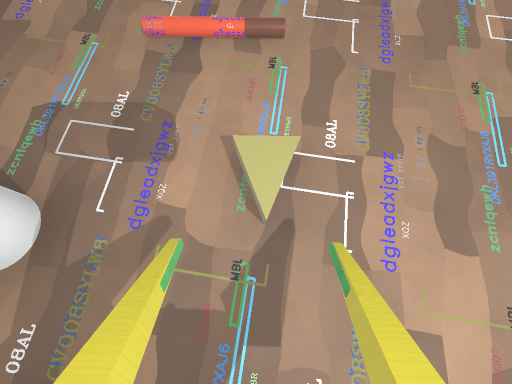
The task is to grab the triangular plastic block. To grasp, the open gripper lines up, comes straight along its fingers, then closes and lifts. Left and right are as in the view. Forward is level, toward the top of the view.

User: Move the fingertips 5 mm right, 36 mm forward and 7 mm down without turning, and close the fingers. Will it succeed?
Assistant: No

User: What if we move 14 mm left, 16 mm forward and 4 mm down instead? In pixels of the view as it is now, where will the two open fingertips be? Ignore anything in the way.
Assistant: [165, 215] and [302, 218]

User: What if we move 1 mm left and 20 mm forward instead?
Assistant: [183, 206] and [324, 210]
